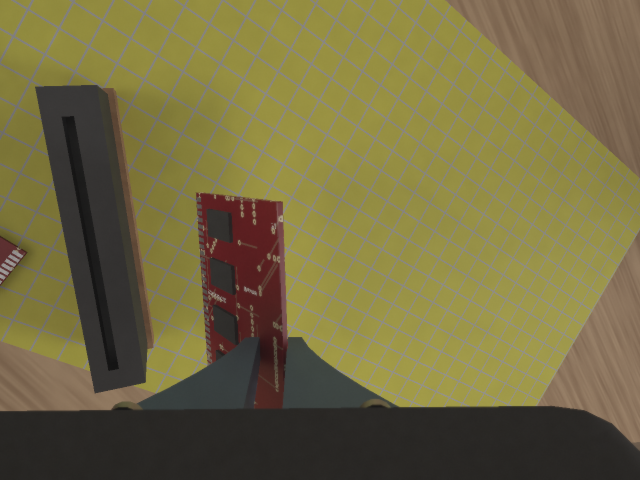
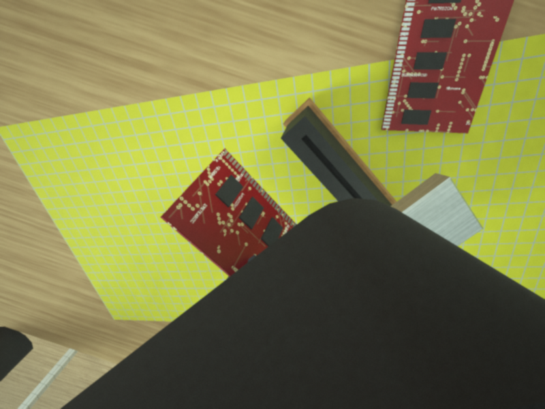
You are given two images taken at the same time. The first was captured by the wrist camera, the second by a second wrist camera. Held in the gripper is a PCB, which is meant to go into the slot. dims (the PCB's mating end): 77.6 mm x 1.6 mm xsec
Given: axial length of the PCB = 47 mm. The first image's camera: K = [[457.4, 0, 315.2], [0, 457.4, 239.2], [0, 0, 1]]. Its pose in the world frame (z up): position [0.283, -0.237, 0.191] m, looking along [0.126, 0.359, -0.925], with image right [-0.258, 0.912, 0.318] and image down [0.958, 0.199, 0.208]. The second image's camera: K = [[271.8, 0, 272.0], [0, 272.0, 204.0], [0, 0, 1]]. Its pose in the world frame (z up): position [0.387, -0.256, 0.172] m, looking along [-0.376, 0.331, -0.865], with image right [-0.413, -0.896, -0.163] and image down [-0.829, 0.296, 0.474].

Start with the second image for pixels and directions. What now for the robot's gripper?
Tilt the PCB's back end 12 deg right and 13 deg to the near side, pivoting on its leading end. Twist it 4 deg counterclockwise, as seen from its back end. Shift the PCB 38 mm right and 3 mm to the near side. Then slide it straight in.

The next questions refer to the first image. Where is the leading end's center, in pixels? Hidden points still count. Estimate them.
(206, 316)

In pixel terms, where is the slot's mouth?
(92, 251)

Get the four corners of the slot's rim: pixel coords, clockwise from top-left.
(61, 117), (74, 117), (118, 368), (108, 370)

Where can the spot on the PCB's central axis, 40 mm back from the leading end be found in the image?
(271, 359)

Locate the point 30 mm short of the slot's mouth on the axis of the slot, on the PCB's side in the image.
(75, 280)

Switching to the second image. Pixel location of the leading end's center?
(278, 206)

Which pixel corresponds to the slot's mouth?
(354, 194)

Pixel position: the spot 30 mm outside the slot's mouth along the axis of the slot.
(361, 226)

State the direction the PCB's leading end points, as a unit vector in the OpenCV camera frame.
[0.34, -0.64, 0.69]

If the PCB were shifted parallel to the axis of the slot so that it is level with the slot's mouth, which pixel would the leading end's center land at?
(281, 197)

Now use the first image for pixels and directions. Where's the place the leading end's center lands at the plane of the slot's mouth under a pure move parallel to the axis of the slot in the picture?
(203, 305)

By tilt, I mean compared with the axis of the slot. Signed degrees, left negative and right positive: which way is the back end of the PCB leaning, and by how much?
+17°

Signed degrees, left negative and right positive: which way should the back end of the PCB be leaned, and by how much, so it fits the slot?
-17°

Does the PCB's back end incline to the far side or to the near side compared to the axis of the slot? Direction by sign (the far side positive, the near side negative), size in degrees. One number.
-5

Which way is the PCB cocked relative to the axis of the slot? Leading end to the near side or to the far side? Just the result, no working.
Far side

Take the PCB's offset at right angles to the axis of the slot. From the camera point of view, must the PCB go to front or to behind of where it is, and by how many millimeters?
To front, 17 mm

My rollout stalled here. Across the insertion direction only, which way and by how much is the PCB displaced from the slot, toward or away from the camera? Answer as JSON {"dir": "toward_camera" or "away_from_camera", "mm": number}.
{"dir": "away_from_camera", "mm": 17}
